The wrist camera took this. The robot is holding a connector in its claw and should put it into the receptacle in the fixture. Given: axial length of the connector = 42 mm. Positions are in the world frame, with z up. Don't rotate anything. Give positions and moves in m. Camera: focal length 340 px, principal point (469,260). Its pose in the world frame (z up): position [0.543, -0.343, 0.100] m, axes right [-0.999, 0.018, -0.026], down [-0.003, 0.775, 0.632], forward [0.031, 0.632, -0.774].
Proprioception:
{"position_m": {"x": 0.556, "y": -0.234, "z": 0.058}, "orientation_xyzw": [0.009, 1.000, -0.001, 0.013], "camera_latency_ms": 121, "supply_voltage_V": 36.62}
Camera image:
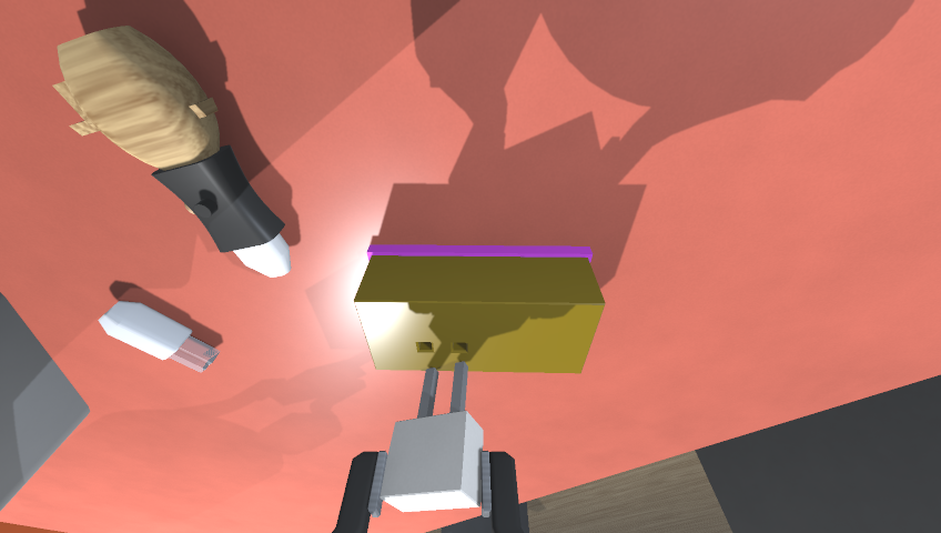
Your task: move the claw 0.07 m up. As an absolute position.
{"x": 0.556, "y": -0.234, "z": 0.128}

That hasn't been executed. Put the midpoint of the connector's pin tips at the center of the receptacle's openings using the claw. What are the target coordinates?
{"x": 0.557, "y": -0.244, "z": 0.057}
